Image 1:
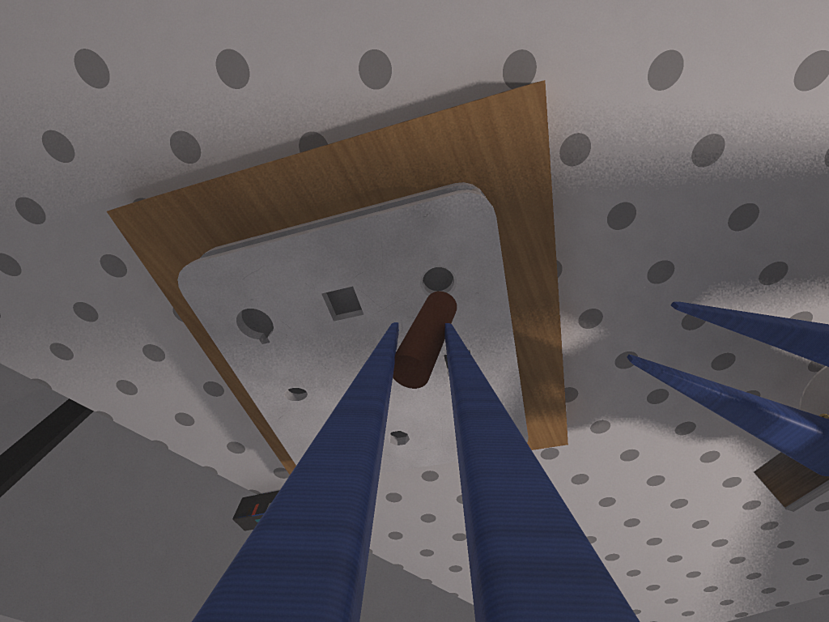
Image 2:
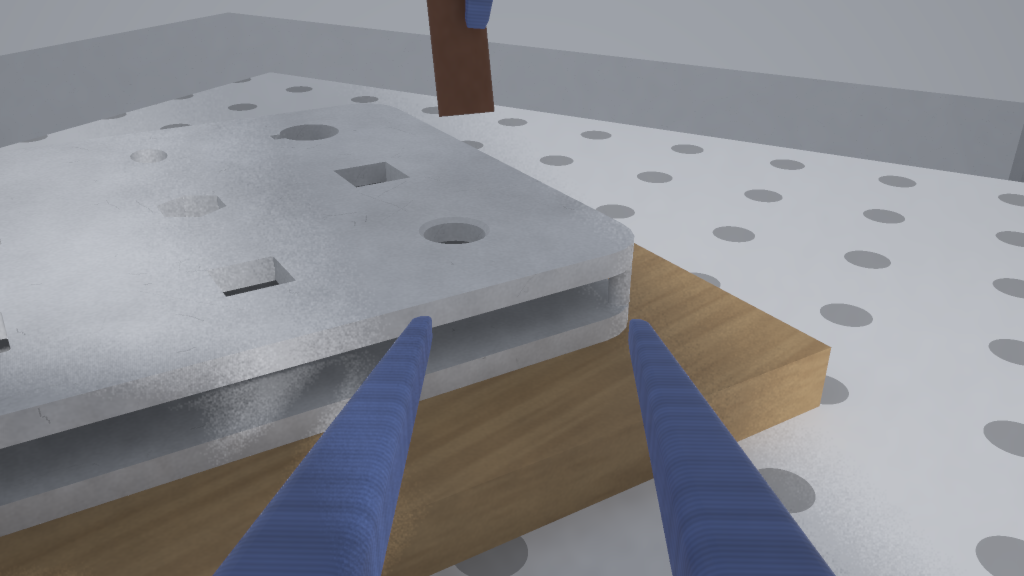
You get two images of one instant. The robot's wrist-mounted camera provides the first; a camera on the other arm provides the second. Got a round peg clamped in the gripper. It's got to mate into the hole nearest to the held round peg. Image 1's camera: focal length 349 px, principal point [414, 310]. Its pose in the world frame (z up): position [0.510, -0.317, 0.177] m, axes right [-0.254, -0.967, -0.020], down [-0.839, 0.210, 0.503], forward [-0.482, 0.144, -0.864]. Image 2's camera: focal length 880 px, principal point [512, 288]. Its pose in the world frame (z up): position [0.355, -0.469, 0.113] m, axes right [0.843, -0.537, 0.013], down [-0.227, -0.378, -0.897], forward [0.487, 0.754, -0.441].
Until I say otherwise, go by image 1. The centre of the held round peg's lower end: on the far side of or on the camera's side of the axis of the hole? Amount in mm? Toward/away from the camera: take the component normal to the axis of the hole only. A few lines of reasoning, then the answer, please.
Image 1: leading end at [441, 305], hole at [438, 282]
Image 2: leading end at [466, 114], hole at [454, 230]
Let g be the gap along the axis, d the offset away from image 1's camera, and s the offset to the right in image 1
s ≈ 0.3 mm
In image 1 it looks 8.6 mm out along the axis: 0.43 g + 0.9 d = 8.6
In image 2 it looks 24.7 mm out along the axis: 0.92 g - 0.14 d - 0.36 s = 24.7
Solving: g = 26.5 mm, d = -3.1 mm
=> 3.1 mm to the camera's side
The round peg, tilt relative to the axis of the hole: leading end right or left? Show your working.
Leading end at [441, 305]
30 mm back along its center line: [417, 353]
If it were straight, that would be at [446, 354]
The difference has a component of 27.9 px left
At about 3.32 px/mm, that's 27.9 / 3.32 = 8.4 mm
Its tail end leans asin(8.4 / 30) = 16° that way, so its leading end points right
=> Right
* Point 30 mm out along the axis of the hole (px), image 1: [441, 317]
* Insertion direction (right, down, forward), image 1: [0.02, -0.50, 0.86]
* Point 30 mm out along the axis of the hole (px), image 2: [452, 98]
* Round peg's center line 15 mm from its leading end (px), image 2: [459, 42]
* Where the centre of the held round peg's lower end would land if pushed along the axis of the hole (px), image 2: [467, 228]
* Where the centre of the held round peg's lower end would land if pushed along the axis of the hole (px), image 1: [438, 276]
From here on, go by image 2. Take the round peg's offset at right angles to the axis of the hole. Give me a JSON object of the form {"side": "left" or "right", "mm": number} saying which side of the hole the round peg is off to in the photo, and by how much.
{"side": "right", "mm": 3.0}
